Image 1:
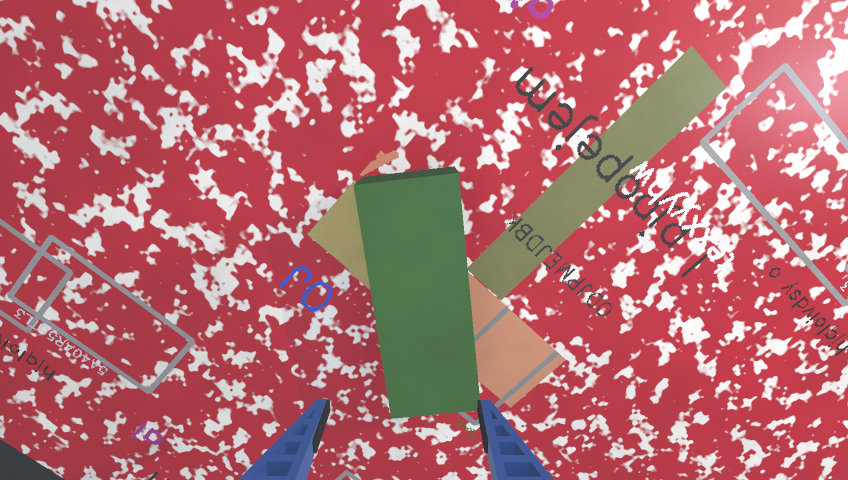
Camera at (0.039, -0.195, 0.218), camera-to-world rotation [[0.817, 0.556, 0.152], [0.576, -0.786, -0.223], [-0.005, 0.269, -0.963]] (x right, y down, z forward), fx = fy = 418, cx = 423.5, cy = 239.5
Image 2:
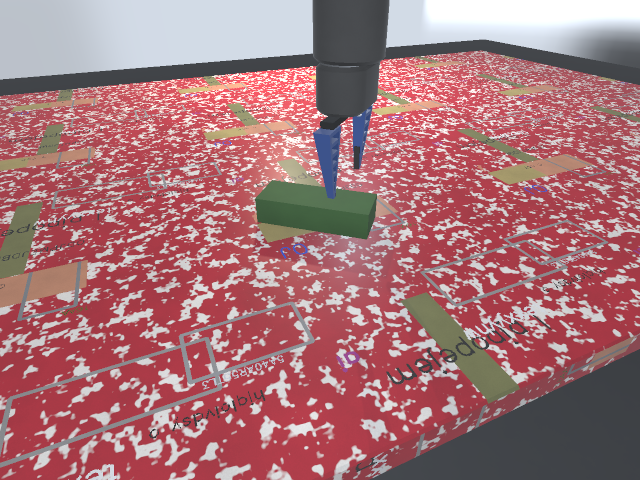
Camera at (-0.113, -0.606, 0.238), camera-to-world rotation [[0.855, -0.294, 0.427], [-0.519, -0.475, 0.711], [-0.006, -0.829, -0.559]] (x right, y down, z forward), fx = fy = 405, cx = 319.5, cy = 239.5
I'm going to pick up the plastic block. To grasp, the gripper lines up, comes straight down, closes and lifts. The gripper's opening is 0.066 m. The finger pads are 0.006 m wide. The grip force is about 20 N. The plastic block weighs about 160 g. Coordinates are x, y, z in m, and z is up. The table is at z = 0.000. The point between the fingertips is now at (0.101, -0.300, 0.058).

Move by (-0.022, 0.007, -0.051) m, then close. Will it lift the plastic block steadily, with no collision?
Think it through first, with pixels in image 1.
Open fingertips: (322, 316) and (441, 317)
Their height above the table: 0.007 m
Way in: a finger hits the plastic block at (445, 332).
Answer: No
